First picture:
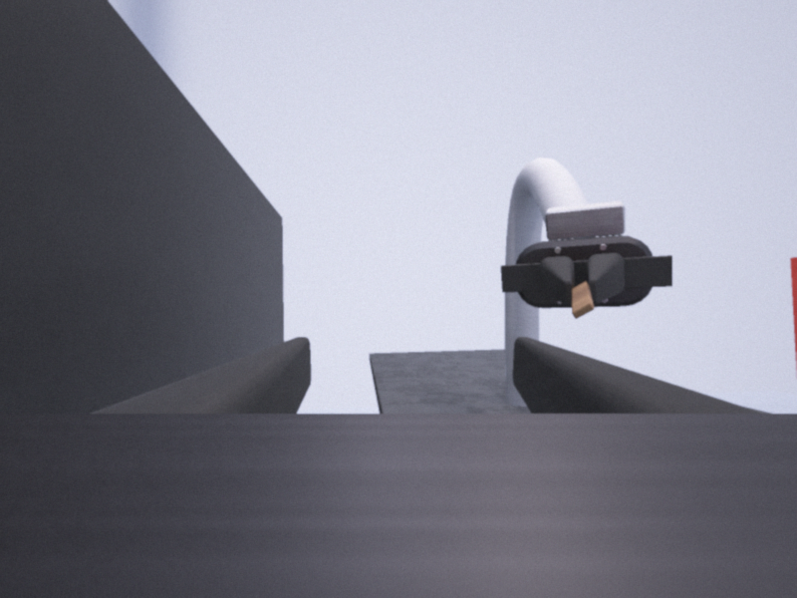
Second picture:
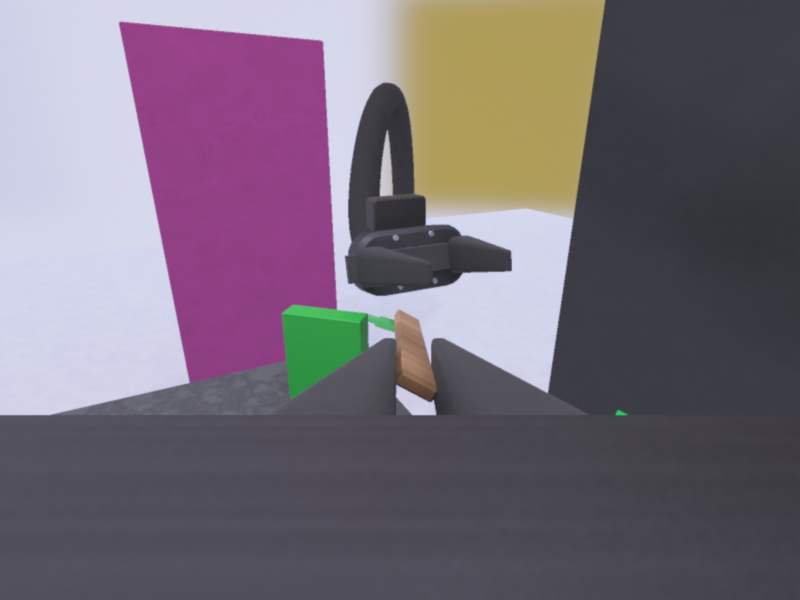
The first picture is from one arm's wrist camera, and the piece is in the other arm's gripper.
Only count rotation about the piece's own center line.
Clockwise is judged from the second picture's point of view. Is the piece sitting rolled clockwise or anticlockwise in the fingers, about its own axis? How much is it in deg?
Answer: Clockwise, 29.2 degrees
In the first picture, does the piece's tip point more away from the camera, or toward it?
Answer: Toward
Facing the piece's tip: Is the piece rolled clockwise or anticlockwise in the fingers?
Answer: Anticlockwise
